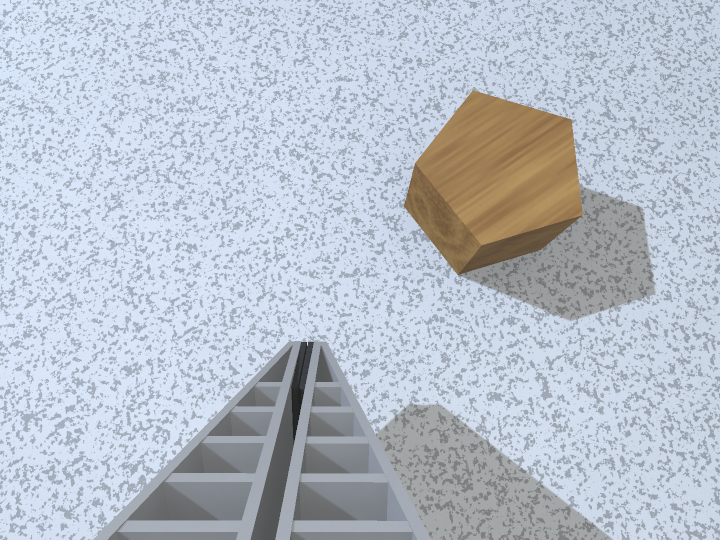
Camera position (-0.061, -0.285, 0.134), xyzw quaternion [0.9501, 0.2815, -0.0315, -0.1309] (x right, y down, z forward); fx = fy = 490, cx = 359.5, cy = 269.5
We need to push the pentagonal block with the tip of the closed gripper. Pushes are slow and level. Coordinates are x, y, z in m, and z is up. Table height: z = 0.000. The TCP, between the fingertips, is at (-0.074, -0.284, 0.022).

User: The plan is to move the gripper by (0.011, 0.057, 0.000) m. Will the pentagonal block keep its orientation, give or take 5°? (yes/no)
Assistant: yes
